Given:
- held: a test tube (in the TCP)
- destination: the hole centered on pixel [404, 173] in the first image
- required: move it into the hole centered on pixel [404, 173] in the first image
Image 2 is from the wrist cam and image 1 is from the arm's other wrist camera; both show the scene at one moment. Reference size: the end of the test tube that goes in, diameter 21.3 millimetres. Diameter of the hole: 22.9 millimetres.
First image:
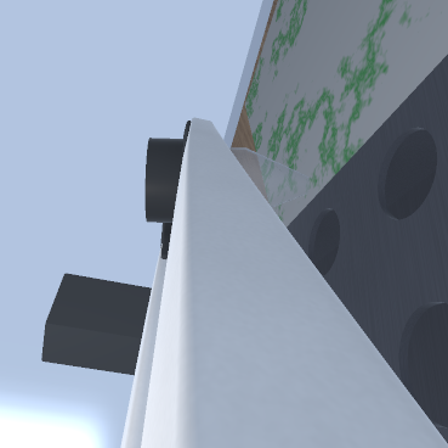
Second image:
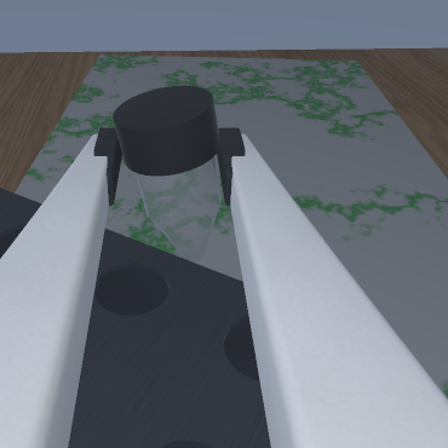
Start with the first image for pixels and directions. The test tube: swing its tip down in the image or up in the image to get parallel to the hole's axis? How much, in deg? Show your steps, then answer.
Tip at [307, 185]
30 mm back along its center line: [209, 182]
If it were straight, that would be at [212, 165]
The difference has a component of 17.2 px down in the image
At about 3.31 px/mm, that's 17.2 / 3.31 = 5.2 mm
Its tail end leans asin(5.2 / 30) = 10° that way, so its tip points up in the image
=> 10° down
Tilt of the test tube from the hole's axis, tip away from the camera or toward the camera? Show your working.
If it were straight, the test tube would be seen about 69° from end-on
It's seen about 74° from end-on
Its tail end leans 74 - 69 = 5° away from the camera, so its tip points toward the camera
=> toward
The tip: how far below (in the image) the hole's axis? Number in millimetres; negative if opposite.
8.5
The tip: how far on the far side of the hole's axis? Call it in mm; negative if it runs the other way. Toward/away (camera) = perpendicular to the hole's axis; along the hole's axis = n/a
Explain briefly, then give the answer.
The first image: tip at [307, 185], hole at [404, 173]
The second image: tip at [194, 255], hole at [266, 346]
Let g be the gap along the axis, d the offset away from the first image's camera, and s the offset downward in the first image
s ≈ 8.5 mm
In the first image it looks 25.1 mm out along the axis: 0.85 g + 0.52 d - 0.02 s = 25.1
In the second image it looks -23.8 mm across the axis (right is positive): -0.61 d - 0.79 s = -23.8
Solving: g = 12.6 mm, d = 28.0 mm
=> 28.0
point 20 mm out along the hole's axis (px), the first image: [327, 157]
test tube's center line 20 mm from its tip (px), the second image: [182, 199]
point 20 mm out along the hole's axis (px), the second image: [273, 290]
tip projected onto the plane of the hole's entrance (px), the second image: [193, 287]
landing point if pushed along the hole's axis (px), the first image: [345, 193]
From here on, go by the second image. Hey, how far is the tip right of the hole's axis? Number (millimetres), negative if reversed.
-21.8
